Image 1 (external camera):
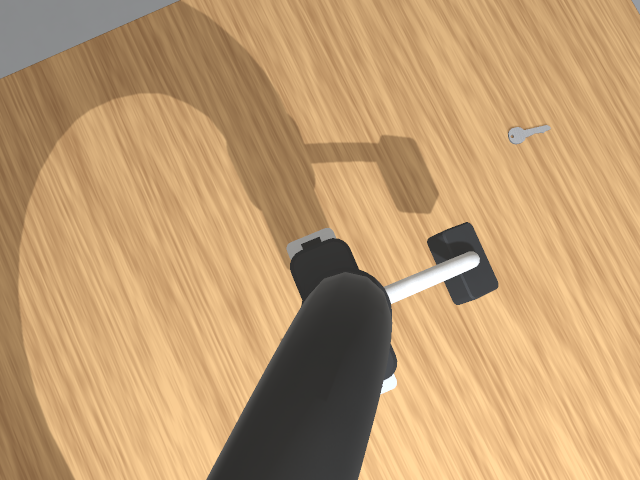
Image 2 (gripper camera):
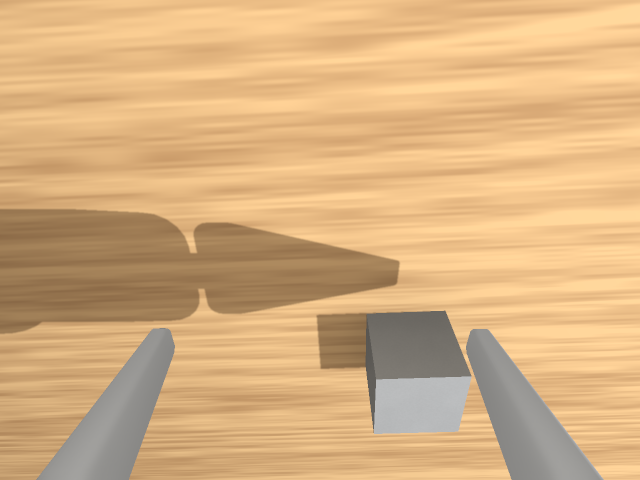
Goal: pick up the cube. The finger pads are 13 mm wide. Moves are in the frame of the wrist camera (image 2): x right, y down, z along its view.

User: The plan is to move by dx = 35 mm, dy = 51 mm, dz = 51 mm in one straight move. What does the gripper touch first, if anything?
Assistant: Nothing
